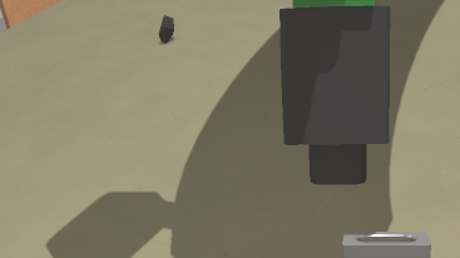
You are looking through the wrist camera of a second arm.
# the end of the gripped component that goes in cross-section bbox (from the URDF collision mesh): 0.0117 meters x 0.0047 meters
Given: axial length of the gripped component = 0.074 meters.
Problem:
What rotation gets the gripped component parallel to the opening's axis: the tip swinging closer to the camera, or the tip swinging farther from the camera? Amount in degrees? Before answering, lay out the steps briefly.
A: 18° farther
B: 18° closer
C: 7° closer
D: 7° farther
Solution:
Tip at (338, 181)
30 mm back along its center line: (336, 34)
If it were straight, that would be at (336, 35)
The difference has a component of 2.6 px closer to the camera
At about 0.72 px/mm, that's 2.6 / 0.72 = 3.6 mm
Its back end leans asin(3.6 / 30) = 7° that way, so its tip points farther from the camera
So: C

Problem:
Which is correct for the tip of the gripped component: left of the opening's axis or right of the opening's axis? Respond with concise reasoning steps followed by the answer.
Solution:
Tip at (338, 181), opening at (386, 238)
Gap along the axis ≈ 11.9 mm
Pushed straight in, it lands at (339, 237)
Its miss has a component of 46.9 px left
Scale that way ≈ 4.76 px/mm
Offset = 46.9 / 4.76 = 9.9 mm
So: Left

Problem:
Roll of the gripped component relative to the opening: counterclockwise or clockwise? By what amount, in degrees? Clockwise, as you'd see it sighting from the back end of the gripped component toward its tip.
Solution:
Clockwise, 1°

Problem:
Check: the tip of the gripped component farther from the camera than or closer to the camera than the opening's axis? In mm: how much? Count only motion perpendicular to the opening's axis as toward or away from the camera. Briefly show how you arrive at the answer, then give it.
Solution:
Tip at (338, 181), opening at (386, 238)
Gap along the axis ≈ 11.9 mm
Pushed straight in, it lands at (339, 237)
Its miss has a component of 1.3 px farther from the camera
Scale that way ≈ 1.23 px/mm
Offset = 1.3 / 1.23 = 1.1 mm
So: Farther, 1.1 mm

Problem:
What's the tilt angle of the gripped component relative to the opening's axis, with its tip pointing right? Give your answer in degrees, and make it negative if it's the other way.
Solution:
0

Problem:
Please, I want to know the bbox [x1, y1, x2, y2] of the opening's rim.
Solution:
[356, 234, 416, 241]

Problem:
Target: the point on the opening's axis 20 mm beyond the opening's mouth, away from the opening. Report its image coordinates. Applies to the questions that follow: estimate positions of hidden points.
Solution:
(386, 142)
